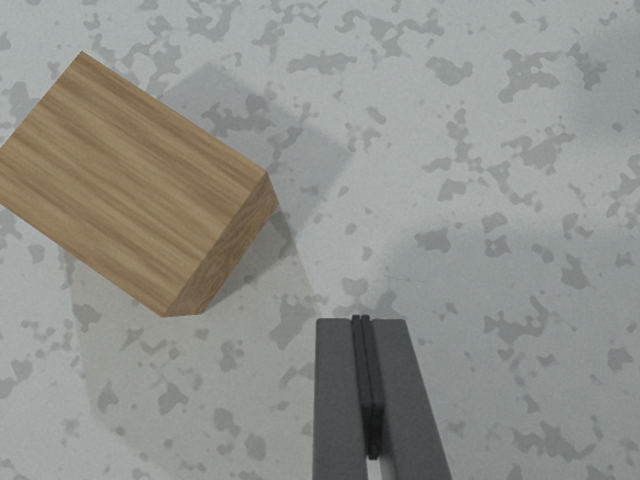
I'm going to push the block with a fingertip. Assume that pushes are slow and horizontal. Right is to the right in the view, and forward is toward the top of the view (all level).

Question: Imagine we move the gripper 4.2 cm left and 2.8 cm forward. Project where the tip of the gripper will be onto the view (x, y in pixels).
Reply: (193, 228)

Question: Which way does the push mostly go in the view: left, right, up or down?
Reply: left

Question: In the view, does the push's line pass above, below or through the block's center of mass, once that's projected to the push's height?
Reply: Through it

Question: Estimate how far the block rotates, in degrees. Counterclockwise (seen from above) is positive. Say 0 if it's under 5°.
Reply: 0

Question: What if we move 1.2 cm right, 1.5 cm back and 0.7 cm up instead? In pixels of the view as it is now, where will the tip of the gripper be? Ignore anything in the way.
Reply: (415, 410)

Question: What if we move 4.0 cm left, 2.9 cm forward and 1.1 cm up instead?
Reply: (187, 212)

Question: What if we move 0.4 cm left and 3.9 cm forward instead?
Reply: (341, 186)
